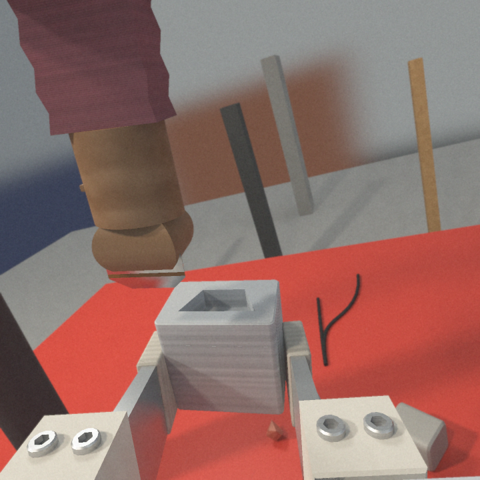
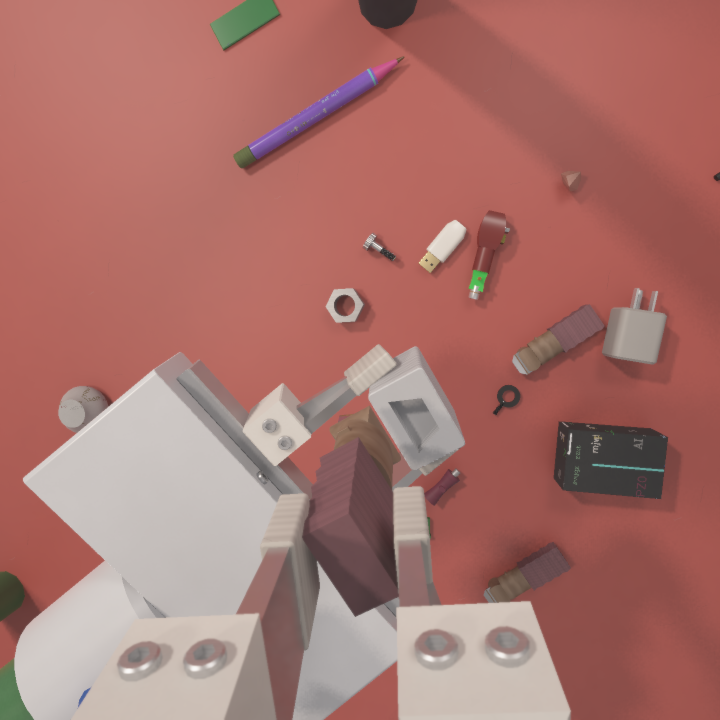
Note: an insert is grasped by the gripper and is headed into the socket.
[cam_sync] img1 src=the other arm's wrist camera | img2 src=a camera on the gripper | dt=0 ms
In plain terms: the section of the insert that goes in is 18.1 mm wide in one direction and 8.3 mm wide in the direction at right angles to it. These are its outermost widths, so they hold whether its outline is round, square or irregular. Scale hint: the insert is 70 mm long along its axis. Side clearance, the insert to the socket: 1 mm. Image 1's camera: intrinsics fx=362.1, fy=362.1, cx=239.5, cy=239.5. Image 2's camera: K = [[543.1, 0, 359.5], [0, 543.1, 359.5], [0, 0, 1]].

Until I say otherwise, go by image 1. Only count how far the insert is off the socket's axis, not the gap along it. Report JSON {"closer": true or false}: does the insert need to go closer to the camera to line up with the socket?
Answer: {"closer": false}

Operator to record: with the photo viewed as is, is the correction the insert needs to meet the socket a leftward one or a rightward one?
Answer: Rightward

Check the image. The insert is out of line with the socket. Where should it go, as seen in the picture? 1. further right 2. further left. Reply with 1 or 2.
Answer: 1

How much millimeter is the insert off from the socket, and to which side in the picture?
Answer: 14 mm to the left
